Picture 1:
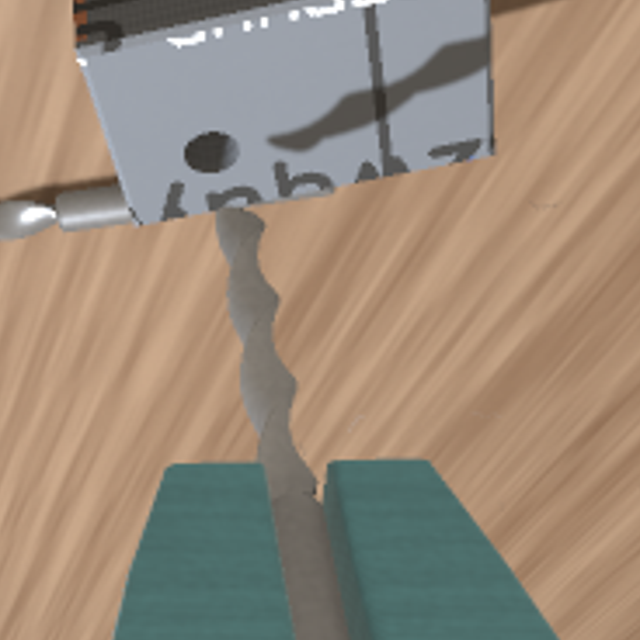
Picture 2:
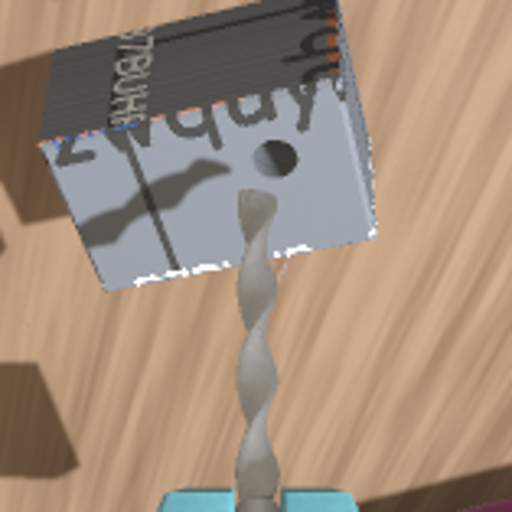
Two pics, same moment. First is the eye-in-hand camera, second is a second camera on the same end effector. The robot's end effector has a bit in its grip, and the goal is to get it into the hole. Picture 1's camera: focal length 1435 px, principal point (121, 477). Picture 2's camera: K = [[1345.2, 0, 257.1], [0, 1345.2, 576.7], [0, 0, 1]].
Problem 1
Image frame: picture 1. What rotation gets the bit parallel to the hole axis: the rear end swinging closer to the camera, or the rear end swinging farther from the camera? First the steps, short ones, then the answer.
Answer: If it were straight, the bit would be seen about 46° from end-on
It's seen about 33° from end-on
Its rear end leans 46 - 33 = 13° closer to the camera, so its leading end points farther from the camera
Final answer: farther

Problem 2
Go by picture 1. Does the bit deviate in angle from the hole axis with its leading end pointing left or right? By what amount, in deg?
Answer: left, 2°

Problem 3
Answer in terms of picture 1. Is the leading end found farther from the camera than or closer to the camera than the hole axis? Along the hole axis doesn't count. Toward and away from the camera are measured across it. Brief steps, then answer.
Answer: Picture 1: leading end at (239, 217), hole at (211, 153)
Picture 2: leading end at (257, 195), hole at (275, 159)
Let g be the gap along the axis, d the offset away from picture 1's camera, and s the offset to the right in picture 1
s ≈ 1.7 mm
In picture 1 it looks 5.6 mm out along the axis: 0.69 g + 0.72 d - 0.01 s = 5.6
In picture 2 it looks 3.6 mm out along the axis: 0.59 g - 0.8 d + 0.12 s = 3.6
Solving: g = 7.1 mm, d = 1.0 mm
Final answer: farther
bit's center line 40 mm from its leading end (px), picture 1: (299, 559)
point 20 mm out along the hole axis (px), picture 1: (231, 330)
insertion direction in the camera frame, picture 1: [-0.04, -0.83, 0.56]
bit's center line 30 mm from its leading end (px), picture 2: (257, 451)
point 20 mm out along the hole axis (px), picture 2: (275, 285)
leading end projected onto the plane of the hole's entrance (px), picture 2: (258, 153)
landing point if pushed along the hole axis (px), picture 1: (231, 158)
